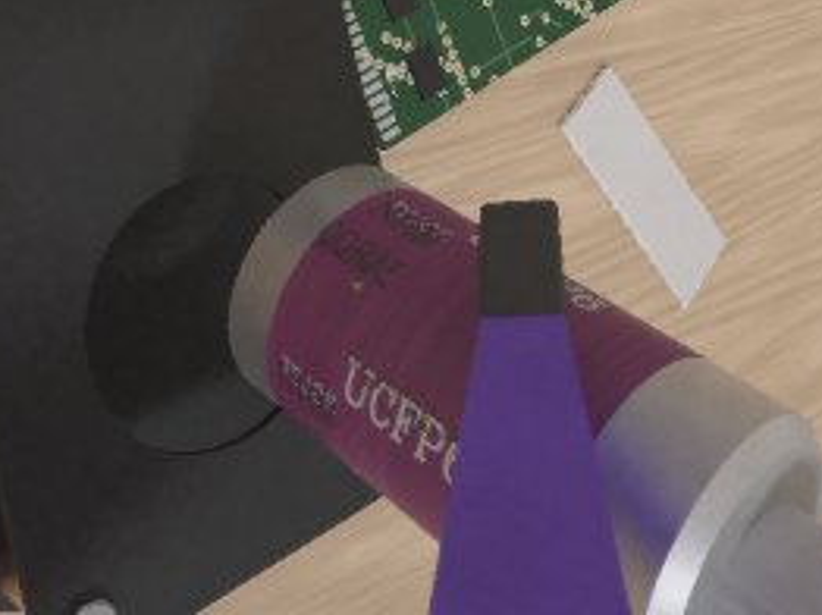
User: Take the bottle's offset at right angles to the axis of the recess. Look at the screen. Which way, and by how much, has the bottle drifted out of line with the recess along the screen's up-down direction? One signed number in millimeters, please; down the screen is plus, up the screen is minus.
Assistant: -6.5 mm
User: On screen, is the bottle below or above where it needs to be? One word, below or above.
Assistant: above
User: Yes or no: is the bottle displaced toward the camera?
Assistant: No
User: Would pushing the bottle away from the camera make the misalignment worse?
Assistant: Yes
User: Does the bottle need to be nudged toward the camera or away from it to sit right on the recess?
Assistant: Toward it
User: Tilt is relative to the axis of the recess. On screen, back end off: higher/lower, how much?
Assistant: Lower, 18.8°
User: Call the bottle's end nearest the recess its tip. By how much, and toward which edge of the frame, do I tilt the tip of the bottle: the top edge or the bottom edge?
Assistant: 18.8° toward the bottom edge
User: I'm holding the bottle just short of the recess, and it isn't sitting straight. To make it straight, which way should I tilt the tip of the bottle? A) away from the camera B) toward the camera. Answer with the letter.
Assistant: A
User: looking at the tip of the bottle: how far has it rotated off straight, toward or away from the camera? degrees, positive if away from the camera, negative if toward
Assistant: -14.2°
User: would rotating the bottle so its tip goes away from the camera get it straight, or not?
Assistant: yes
